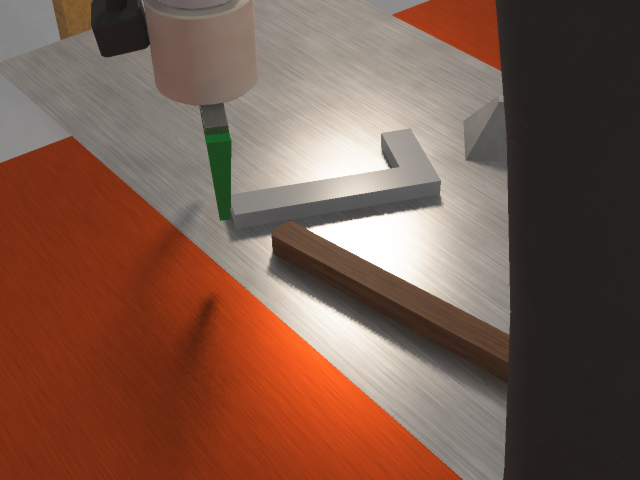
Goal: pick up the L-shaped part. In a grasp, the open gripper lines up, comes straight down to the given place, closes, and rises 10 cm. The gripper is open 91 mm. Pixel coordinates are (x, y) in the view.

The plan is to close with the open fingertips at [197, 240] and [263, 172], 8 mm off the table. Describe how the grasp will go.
A finger catches its edge, and pushes it aside.
